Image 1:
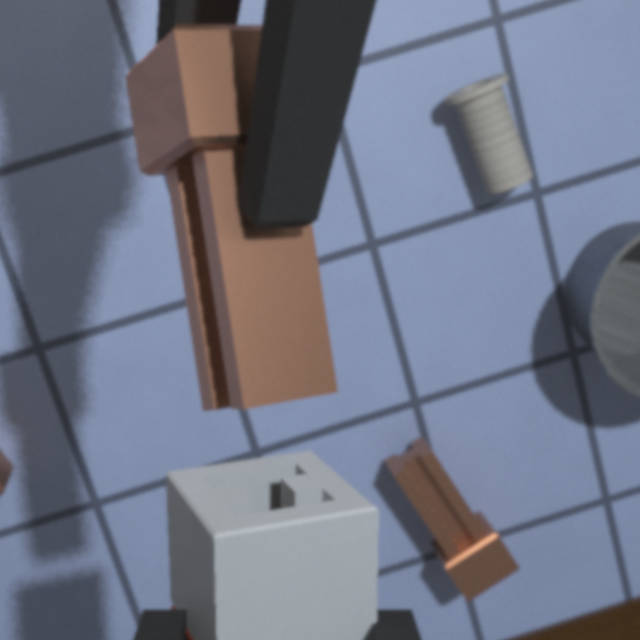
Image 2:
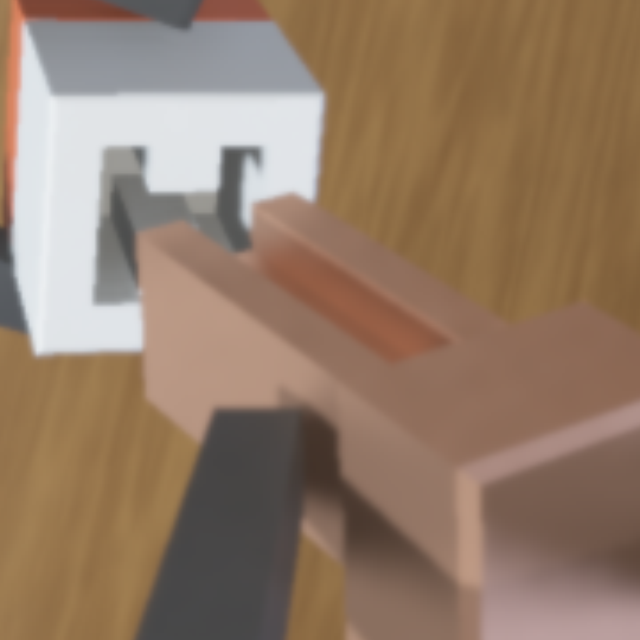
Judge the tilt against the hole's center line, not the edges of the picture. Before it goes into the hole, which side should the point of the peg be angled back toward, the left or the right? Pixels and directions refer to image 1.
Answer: It should be angled back toward the left.
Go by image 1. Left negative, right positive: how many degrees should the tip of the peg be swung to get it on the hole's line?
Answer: -8°
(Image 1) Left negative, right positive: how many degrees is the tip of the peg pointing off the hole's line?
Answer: 8°
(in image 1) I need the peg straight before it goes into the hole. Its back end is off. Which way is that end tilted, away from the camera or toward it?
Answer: Away from the camera.
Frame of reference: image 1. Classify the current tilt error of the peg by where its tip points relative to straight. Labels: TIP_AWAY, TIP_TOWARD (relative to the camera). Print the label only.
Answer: TIP_TOWARD
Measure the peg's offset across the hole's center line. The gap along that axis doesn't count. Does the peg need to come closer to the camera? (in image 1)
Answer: Yes.
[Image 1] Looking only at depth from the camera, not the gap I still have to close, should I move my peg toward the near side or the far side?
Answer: Toward the near side.
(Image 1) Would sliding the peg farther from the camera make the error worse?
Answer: Yes
